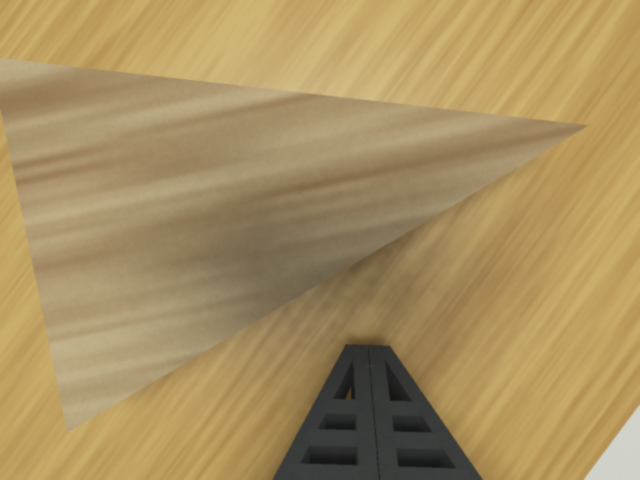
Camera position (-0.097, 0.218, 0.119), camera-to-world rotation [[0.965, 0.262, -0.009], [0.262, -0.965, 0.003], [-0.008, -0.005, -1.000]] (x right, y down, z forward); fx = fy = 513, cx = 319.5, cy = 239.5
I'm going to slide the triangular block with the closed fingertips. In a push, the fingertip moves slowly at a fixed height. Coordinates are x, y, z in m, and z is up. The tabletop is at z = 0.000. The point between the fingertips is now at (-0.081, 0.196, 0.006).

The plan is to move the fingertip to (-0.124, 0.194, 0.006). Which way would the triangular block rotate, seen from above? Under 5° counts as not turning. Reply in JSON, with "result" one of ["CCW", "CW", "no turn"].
{"result": "CW"}

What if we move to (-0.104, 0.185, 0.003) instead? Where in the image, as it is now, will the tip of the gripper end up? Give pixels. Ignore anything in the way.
(257, 374)

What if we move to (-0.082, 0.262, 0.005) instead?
(441, 64)

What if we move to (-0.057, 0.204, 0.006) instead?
(483, 348)

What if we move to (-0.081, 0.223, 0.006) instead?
(398, 239)
